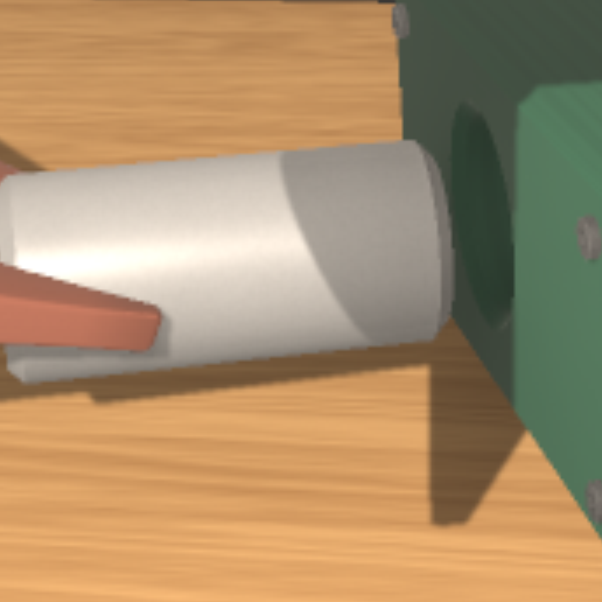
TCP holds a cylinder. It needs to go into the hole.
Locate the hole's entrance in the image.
(481, 215)
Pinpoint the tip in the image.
(435, 238)
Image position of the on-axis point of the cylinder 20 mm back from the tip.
(281, 253)
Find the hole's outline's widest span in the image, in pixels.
208 px
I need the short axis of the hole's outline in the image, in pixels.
49 px
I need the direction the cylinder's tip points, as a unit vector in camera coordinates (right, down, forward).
[0.97, -0.08, 0.24]
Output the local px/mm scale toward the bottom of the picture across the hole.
7.9
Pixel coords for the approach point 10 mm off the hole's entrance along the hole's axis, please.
(404, 226)
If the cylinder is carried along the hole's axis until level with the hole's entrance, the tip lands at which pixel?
(472, 233)
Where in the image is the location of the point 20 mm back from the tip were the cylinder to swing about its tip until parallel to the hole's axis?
(282, 261)
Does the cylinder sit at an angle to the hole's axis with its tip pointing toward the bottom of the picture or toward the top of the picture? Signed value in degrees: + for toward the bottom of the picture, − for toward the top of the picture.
3
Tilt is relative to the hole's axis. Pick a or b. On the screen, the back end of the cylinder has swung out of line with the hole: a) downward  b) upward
b
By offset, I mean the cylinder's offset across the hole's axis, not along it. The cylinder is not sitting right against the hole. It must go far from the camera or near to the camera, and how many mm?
Near to the camera, by 6.4 mm.
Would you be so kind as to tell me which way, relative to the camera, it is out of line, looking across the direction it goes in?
Away from the camera
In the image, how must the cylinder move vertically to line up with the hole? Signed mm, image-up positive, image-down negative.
+2.1 mm
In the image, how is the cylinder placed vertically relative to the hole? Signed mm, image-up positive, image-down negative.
-2.1 mm
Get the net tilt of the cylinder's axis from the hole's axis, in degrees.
4°
